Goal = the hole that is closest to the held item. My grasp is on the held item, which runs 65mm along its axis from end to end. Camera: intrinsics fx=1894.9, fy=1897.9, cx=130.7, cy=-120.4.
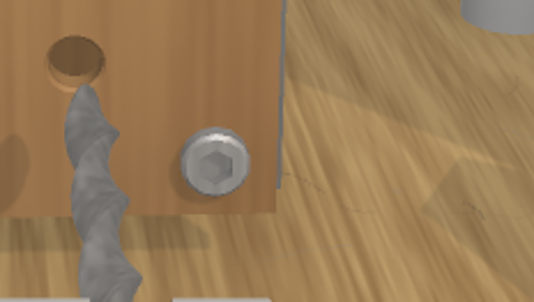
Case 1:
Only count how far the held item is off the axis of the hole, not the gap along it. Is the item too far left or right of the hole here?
right
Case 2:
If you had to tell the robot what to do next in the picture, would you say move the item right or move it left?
I'd say move it left.
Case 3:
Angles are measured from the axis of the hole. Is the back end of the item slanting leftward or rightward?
It slants rightward.
